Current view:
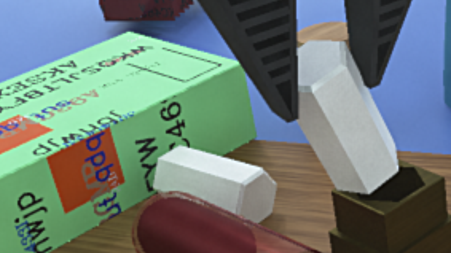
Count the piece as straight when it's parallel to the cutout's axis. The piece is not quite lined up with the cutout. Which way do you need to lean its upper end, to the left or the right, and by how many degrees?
To the right, 15°
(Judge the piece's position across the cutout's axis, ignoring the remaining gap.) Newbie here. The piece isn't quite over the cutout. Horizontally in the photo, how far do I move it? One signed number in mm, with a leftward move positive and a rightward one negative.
-5.7 mm
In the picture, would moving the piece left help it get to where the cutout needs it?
No
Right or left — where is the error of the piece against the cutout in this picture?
Left
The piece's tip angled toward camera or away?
away
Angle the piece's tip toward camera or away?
toward
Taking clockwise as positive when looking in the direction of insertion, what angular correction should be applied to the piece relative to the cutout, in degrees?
-14°
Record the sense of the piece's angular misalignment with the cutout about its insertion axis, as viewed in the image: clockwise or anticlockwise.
clockwise
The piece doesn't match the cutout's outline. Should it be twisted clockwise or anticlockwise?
anticlockwise
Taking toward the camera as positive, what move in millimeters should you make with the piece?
1.6 mm
